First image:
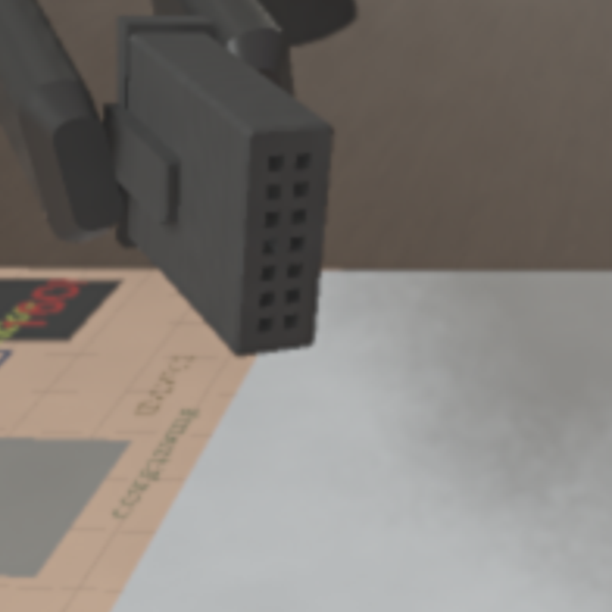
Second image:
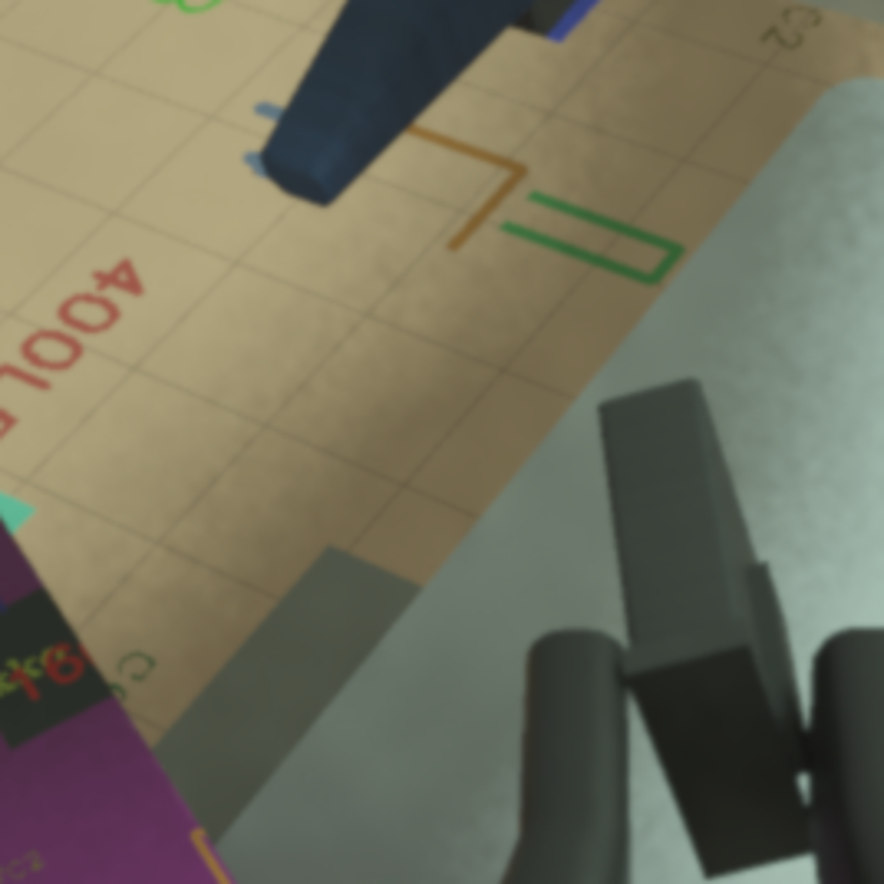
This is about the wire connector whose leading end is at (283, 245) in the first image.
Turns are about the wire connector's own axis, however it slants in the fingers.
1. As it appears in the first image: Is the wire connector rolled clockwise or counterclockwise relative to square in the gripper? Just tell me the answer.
clockwise
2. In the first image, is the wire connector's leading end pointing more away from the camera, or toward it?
toward
